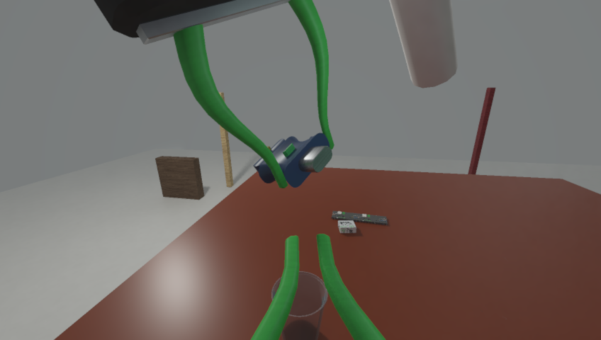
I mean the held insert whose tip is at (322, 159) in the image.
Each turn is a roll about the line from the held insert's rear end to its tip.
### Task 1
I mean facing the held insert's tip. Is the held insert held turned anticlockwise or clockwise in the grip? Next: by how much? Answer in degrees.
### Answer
Anticlockwise, 8 degrees
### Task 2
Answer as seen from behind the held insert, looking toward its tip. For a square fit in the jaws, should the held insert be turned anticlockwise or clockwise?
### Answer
Anticlockwise
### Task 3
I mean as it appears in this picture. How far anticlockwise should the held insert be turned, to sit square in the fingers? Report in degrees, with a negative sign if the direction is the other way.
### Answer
-8
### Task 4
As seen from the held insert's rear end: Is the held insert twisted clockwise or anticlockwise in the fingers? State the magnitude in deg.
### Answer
Clockwise, 8 degrees
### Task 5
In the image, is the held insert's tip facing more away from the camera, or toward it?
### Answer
Toward
